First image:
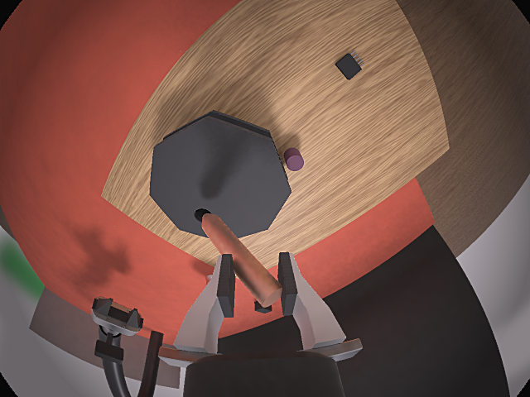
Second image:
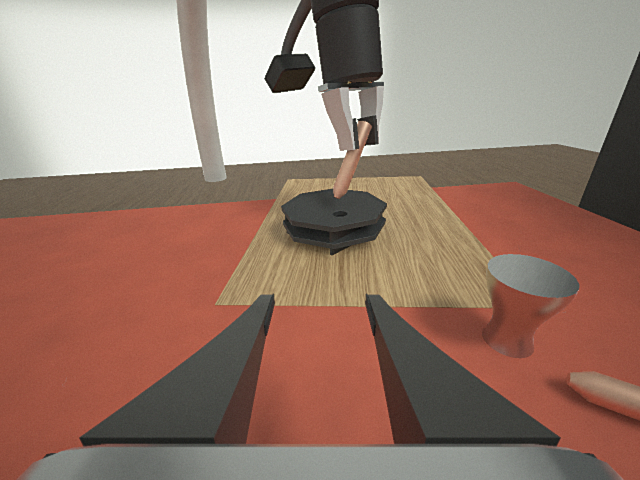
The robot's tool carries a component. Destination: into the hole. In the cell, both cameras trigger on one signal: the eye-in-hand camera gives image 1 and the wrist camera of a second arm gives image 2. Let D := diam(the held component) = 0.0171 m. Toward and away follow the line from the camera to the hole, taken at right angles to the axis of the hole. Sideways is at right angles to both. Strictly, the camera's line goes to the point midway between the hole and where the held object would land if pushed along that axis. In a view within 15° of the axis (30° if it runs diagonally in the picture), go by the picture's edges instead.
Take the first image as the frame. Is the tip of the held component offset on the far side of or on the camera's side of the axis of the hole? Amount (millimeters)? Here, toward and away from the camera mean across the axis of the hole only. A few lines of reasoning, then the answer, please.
The first image: leading end at (206, 216), hole at (203, 215)
The second image: leading end at (336, 198), hole at (339, 213)
Let g be the gap along the axis, d the offset away from the first image's camera, and s the offset to the right in the first image
s ≈ 2.7 mm
In the first image it looks 0.0 mm out along the axis: 0.7 g + 0.71 d - 0.01 s = 0.0
In the second image it looks 17.9 mm out along the axis: 0.92 g - 0.35 d + 0.16 s = 17.9
Solving: g = 13.8 mm, d = -13.6 mm
=> 13.6 mm to the camera's side

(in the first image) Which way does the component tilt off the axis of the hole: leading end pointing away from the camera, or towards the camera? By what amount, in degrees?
16° away

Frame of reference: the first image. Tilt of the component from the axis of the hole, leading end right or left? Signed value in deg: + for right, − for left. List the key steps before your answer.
Leading end at (206, 216)
50 mm back along its center line: (236, 255)
If it were straight, that would be at (195, 266)
The difference has a component of 37.5 px right
At about 1.45 px/mm, that's 37.5 / 1.45 = 25.9 mm
Its rear end leans asin(25.9 / 50) = 31° that way, so its leading end points left
=> -31

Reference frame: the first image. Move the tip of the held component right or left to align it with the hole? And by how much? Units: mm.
2.7 mm left
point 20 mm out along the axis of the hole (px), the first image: (199, 231)
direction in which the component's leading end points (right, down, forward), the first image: [-0.62, -0.47, 0.63]
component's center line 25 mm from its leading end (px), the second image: (344, 177)
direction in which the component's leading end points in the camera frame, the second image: [-0.35, 0.93, 0.02]
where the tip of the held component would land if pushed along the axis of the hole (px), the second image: (337, 209)
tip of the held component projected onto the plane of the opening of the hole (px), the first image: (208, 206)

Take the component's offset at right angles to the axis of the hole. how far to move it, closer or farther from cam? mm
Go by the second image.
closer, 13.5 mm
